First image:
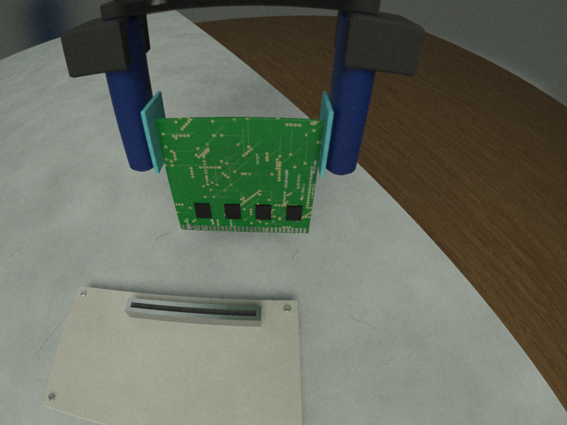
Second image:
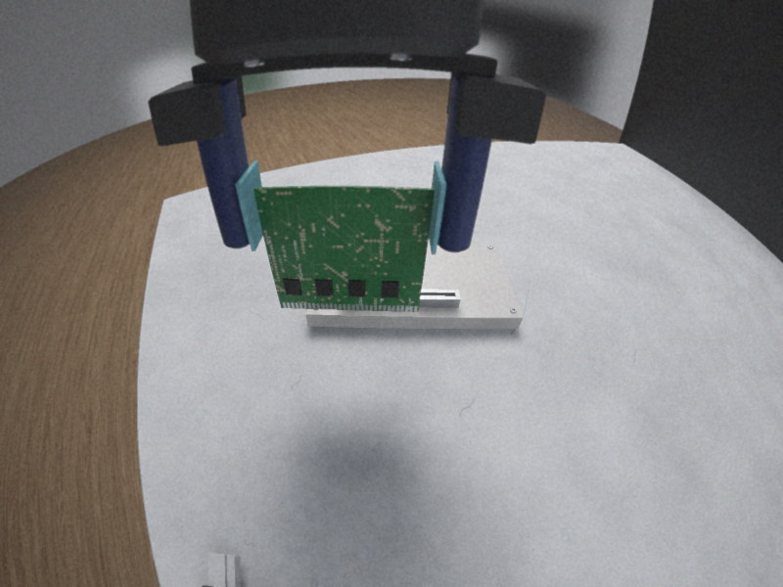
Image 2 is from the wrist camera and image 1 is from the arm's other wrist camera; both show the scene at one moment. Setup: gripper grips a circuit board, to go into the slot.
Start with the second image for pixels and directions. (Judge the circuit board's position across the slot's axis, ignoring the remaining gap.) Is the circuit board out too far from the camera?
No

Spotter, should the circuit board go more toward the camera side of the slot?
No

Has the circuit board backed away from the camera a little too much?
No

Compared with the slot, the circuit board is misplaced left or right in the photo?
Left

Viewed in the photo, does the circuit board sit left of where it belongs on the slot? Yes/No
Yes

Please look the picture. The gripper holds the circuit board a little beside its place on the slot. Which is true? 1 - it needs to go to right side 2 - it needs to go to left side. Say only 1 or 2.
1
